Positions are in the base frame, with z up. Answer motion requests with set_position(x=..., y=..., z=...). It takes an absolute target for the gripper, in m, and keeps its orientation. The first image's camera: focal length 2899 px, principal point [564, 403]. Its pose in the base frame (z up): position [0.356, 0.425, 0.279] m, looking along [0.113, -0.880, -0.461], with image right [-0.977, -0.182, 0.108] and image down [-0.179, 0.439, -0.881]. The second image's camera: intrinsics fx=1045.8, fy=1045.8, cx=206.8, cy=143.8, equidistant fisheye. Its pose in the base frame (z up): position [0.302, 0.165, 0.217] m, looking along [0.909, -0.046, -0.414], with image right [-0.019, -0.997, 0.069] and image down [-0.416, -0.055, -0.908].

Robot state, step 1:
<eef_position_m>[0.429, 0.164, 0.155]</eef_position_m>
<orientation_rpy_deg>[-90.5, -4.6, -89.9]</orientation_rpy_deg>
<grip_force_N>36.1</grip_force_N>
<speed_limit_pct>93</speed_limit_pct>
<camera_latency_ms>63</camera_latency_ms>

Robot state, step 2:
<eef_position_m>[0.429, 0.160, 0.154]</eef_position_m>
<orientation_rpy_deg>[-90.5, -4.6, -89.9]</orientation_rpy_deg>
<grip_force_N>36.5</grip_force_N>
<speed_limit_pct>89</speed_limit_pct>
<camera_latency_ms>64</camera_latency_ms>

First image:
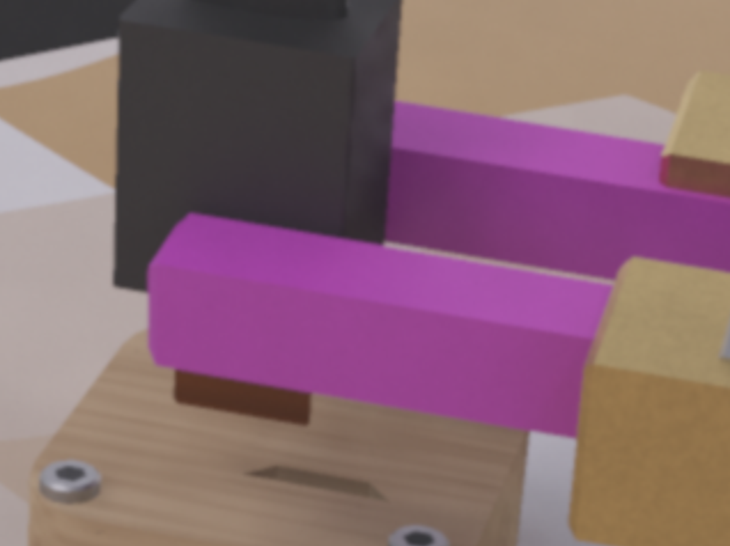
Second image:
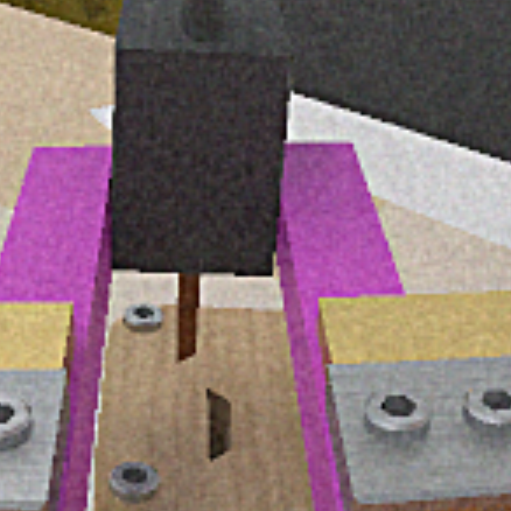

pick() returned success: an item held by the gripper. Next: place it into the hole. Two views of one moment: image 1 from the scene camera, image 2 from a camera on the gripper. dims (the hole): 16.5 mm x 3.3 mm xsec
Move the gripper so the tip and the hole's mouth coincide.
set_position(x=0.421, y=0.155, z=0.144)

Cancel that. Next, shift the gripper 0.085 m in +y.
set_position(x=0.429, y=0.245, z=0.154)

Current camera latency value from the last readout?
64 ms
